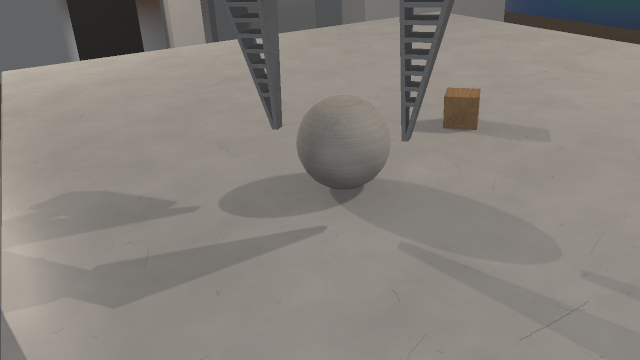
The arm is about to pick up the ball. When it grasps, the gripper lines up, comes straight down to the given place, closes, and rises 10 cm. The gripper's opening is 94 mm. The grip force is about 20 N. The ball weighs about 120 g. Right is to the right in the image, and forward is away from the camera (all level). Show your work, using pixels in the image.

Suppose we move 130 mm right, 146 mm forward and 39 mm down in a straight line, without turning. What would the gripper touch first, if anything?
Path of the gripper's tip: (338, 133) to (468, 114)
Height above the table: 55 mm to 16 mm
After 21 mm, a finger hits the ball at (301, 123).
Answer: The ball
